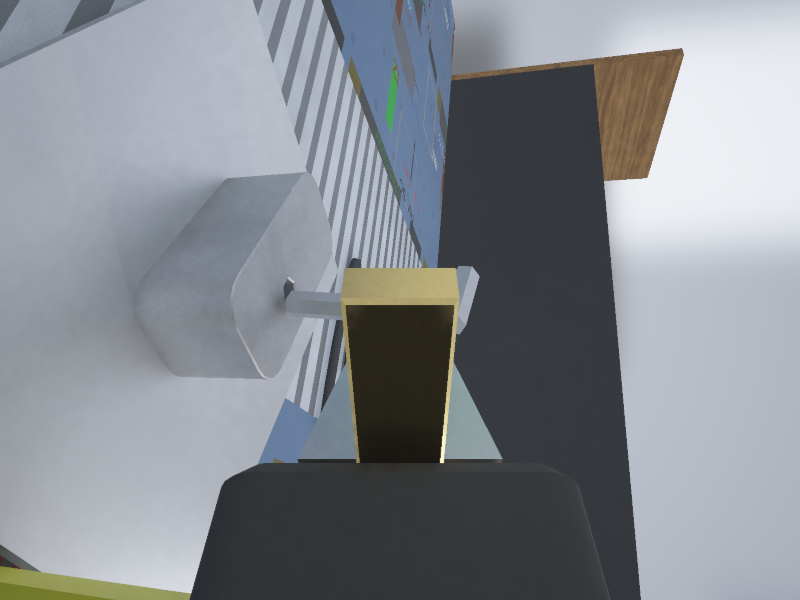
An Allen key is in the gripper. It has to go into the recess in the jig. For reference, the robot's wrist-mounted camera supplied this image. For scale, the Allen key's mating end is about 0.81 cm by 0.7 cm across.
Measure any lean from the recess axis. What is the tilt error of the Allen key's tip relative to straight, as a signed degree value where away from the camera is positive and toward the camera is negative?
+4°
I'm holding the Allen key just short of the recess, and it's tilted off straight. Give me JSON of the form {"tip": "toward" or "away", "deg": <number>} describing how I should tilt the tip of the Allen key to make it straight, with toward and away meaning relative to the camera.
{"tip": "toward", "deg": 4}
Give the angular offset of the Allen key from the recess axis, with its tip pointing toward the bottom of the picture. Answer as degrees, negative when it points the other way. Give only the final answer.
-4
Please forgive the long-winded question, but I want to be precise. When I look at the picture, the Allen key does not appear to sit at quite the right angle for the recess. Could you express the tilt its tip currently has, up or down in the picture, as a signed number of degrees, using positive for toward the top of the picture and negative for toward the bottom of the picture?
+4°
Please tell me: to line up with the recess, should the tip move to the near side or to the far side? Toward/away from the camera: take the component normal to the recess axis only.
Far side
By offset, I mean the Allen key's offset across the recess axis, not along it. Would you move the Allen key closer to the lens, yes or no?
No
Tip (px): (290, 303)
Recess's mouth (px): (290, 291)
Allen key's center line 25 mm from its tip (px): (367, 308)
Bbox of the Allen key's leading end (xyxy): [285, 292, 295, 314]
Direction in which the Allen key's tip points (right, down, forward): [-0.95, -0.06, 0.31]
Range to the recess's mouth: 16.6 cm
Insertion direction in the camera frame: [-0.97, 0.01, 0.24]
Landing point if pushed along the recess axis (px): (285, 303)
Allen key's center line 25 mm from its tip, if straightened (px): (369, 302)
